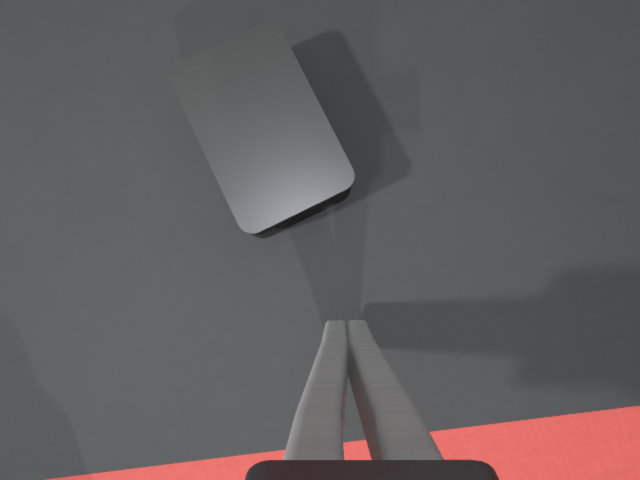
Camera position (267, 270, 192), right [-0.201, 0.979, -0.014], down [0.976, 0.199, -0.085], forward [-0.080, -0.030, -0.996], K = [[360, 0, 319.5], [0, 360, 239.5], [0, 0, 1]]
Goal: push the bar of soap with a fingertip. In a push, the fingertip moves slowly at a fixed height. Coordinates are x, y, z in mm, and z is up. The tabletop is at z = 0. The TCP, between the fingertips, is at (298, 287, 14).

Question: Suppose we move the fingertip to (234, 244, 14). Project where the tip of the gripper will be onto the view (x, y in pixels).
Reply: (287, 193)

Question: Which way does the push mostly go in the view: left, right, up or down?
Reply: up

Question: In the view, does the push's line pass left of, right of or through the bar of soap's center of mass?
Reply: Through it

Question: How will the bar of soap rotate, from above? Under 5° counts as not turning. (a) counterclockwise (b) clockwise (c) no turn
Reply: c

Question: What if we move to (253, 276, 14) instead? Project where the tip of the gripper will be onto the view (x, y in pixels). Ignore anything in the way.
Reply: (341, 244)
